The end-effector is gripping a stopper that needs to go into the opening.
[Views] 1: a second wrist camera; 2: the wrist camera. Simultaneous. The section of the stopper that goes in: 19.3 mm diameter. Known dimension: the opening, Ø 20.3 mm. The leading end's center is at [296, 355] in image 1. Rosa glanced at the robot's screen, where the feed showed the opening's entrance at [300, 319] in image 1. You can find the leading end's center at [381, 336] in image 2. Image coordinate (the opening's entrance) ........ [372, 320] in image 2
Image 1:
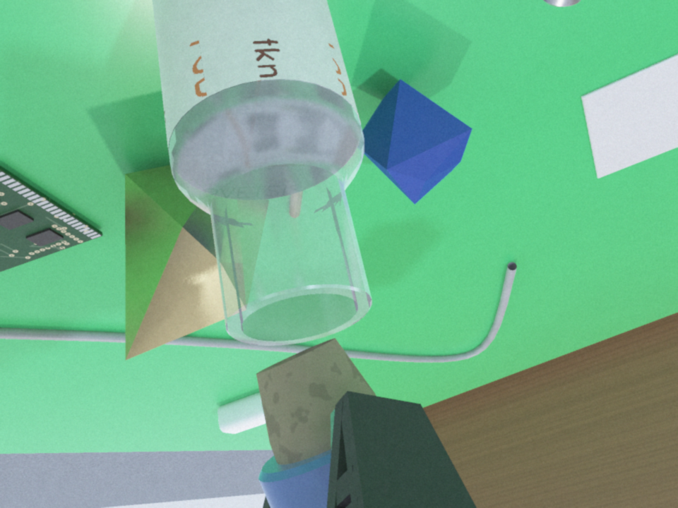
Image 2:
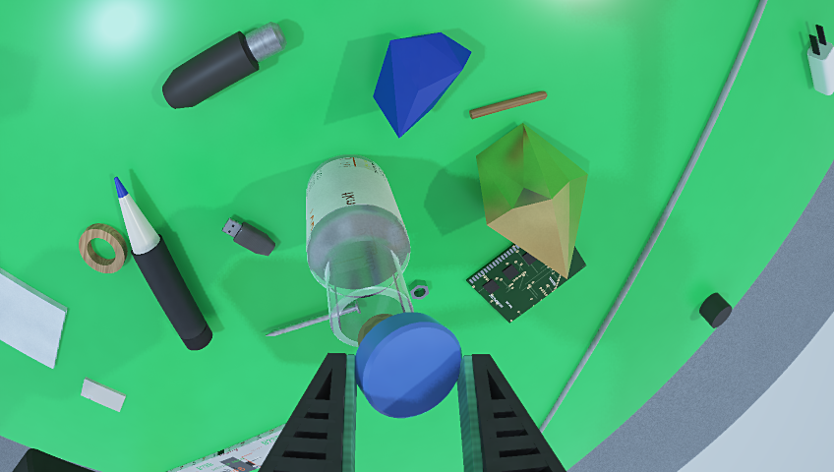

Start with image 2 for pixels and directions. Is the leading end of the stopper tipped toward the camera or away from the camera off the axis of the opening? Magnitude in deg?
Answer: away, 18.8°
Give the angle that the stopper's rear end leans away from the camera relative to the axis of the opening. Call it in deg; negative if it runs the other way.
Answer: -18.8
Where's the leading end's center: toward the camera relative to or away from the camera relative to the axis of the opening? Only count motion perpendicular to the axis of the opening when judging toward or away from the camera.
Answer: away
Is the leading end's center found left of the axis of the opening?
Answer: no
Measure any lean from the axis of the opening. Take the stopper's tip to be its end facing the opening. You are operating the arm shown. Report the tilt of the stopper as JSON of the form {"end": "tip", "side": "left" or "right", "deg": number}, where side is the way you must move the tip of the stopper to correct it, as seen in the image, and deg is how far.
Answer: {"end": "tip", "side": "right", "deg": 15.4}
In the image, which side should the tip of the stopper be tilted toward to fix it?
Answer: Right
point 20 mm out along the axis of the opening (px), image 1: [322, 435]
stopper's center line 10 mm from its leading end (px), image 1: [319, 410]
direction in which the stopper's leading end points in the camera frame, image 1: [-0.41, -0.91, 0.06]
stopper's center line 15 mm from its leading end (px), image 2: [402, 359]
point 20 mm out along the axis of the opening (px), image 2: [383, 372]
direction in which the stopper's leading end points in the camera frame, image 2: [-0.43, -0.19, 0.88]
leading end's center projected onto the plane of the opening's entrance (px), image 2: [378, 322]
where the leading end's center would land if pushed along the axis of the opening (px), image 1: [290, 323]
